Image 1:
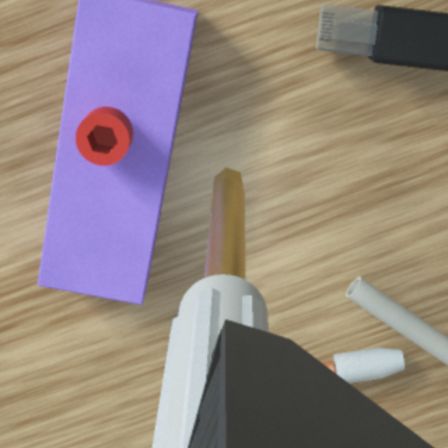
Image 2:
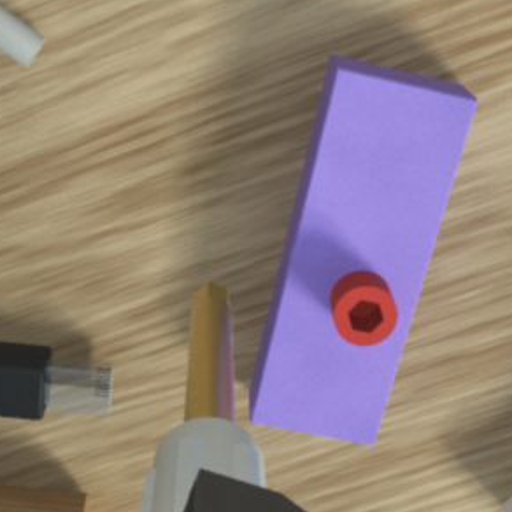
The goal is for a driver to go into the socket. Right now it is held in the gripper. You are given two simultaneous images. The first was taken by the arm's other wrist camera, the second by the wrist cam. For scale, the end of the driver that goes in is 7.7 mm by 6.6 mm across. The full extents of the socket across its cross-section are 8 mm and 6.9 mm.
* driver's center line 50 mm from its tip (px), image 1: (225, 256)
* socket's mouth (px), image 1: (102, 139)
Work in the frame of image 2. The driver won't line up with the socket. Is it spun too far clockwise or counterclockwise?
It's spun 7° too far clockwise.
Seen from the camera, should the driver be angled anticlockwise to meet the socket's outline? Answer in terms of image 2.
Yes
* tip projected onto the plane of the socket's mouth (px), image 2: (212, 279)
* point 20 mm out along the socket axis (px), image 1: (90, 156)
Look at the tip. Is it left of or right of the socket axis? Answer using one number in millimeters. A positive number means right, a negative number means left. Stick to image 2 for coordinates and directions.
-31
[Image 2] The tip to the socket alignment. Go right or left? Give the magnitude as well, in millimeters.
right, 31 mm
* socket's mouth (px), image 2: (365, 316)
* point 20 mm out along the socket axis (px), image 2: (376, 354)
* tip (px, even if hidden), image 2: (212, 299)
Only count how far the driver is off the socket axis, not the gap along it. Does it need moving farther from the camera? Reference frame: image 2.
Yes.
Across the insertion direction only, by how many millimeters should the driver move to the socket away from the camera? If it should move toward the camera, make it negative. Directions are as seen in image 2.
+13 mm
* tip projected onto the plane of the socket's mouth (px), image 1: (229, 170)
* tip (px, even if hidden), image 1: (229, 181)
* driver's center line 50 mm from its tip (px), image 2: (210, 394)
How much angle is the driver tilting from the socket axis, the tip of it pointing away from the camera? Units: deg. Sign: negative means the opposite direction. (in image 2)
3
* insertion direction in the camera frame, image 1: [-0.05, -0.33, 0.94]
